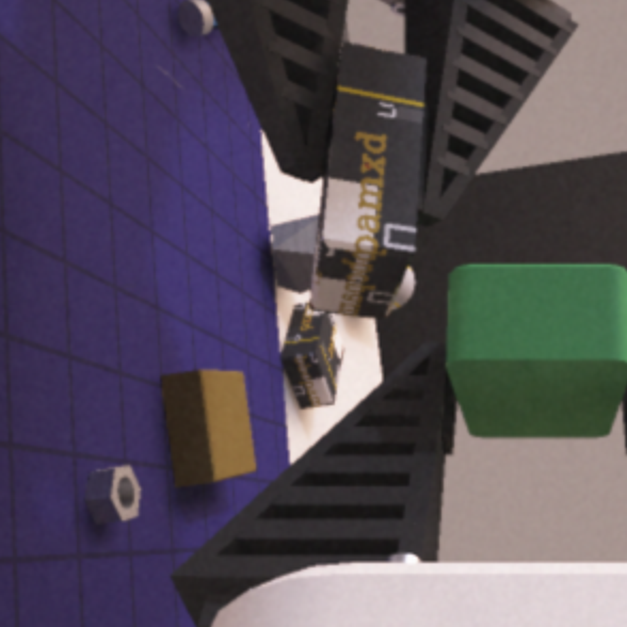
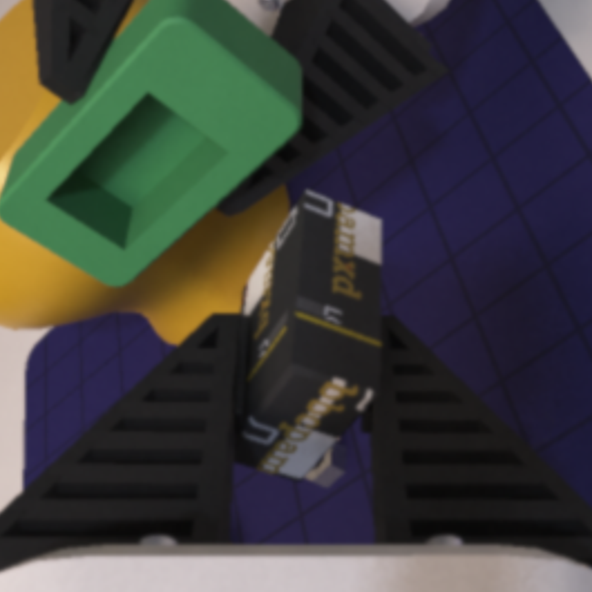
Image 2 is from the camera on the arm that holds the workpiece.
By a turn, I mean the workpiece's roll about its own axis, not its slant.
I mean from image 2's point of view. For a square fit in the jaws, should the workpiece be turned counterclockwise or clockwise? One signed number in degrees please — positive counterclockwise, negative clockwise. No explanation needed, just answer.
+25
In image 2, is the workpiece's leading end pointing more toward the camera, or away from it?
Away
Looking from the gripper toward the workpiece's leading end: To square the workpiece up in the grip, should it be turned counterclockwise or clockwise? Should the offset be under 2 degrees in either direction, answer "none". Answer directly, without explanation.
Counterclockwise
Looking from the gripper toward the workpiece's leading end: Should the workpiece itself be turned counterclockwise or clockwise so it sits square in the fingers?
Counterclockwise
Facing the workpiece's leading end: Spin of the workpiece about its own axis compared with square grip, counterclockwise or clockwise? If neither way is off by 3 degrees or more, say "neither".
Counterclockwise
